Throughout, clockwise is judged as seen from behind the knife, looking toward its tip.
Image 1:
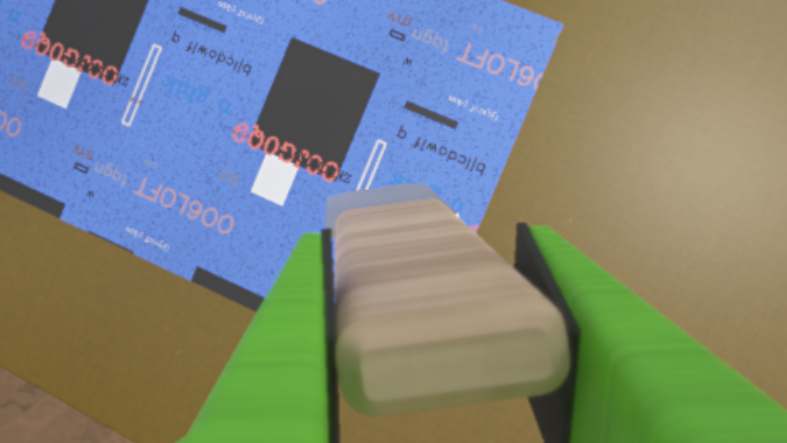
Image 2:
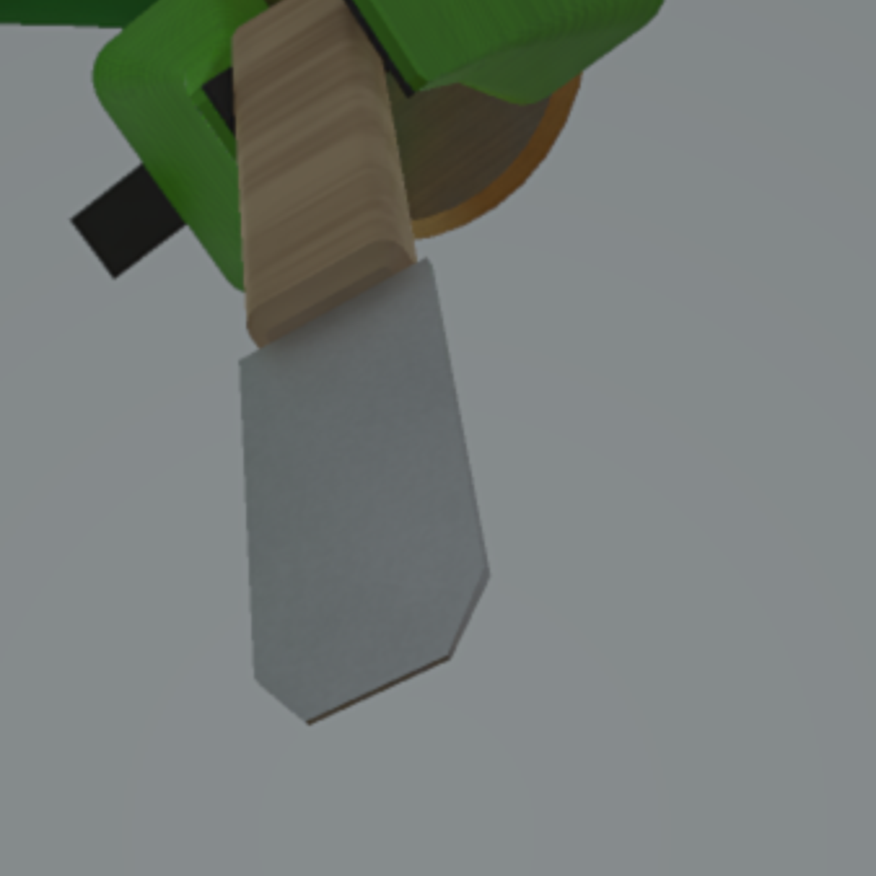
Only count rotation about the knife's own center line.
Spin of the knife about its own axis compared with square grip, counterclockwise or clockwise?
Counterclockwise
